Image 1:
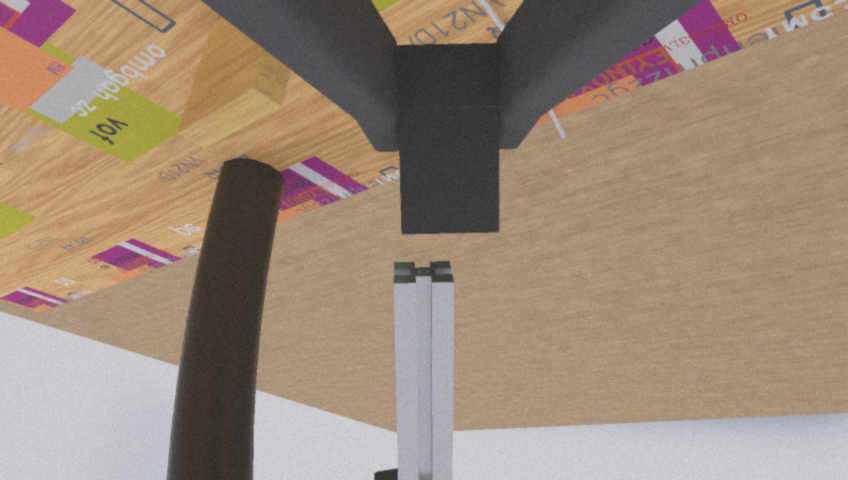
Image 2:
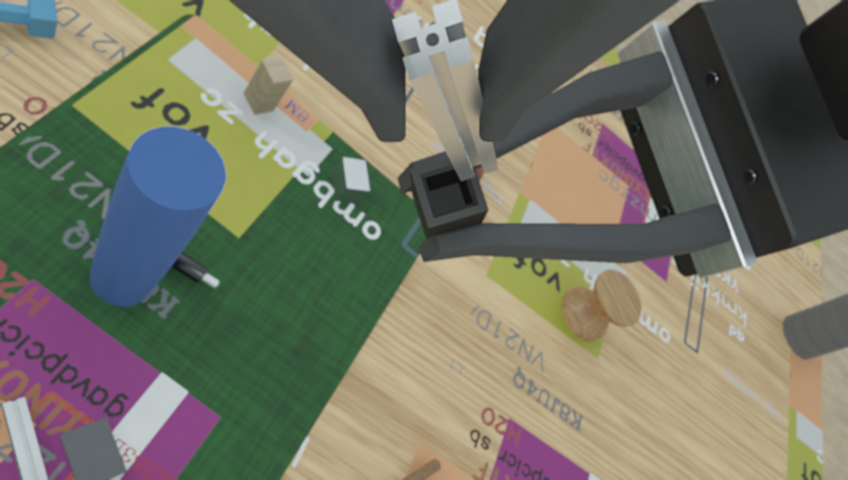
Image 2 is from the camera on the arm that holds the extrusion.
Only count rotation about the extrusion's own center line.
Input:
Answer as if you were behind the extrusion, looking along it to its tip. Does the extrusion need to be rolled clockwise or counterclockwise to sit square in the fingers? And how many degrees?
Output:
15° clockwise
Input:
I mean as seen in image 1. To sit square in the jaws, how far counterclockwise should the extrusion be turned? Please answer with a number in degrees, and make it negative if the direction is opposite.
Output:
15
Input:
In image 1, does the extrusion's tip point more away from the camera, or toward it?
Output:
Toward
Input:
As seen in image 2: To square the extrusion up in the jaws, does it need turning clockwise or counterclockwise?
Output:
Clockwise
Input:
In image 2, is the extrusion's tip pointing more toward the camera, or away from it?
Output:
Away
